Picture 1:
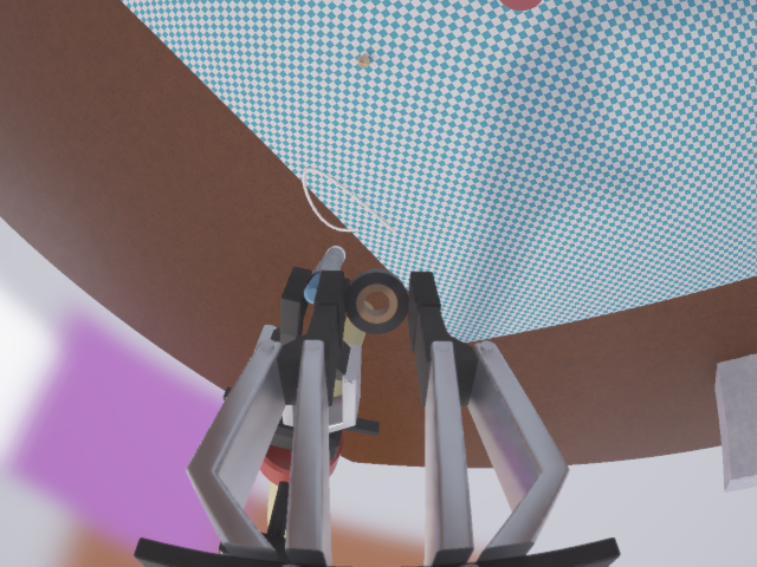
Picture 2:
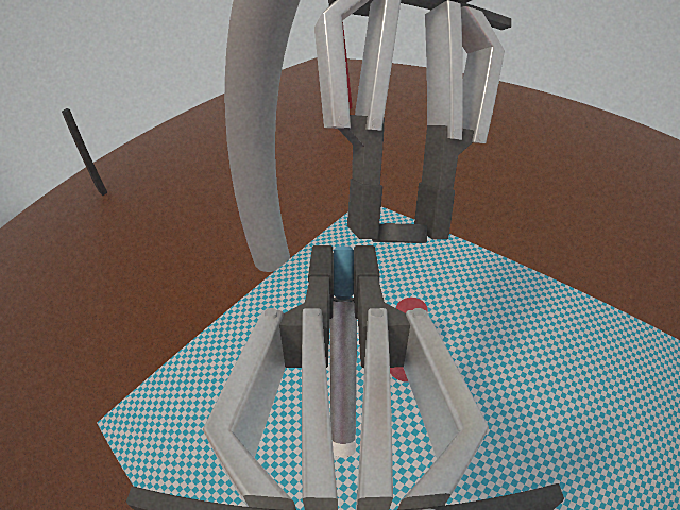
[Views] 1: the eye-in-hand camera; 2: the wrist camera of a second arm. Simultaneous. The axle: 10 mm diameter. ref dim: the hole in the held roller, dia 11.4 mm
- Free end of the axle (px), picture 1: [313, 294]
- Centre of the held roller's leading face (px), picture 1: [376, 298]
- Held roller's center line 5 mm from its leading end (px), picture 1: [376, 301]
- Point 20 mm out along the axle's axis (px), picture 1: [307, 307]
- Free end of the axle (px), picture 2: [343, 245]
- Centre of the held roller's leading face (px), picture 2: [399, 242]
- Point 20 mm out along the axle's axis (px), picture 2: [343, 205]
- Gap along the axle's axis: 1.5 mm
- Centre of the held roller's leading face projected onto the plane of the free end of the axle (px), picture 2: [399, 245]
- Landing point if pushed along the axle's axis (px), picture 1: [376, 297]
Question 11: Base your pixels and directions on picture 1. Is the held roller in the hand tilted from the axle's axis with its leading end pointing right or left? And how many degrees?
1 degree left
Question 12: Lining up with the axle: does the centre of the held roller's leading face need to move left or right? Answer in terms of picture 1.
Left
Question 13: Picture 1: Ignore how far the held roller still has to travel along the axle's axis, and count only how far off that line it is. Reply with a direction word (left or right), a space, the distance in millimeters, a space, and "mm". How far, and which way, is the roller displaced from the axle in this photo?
right 28.4 mm
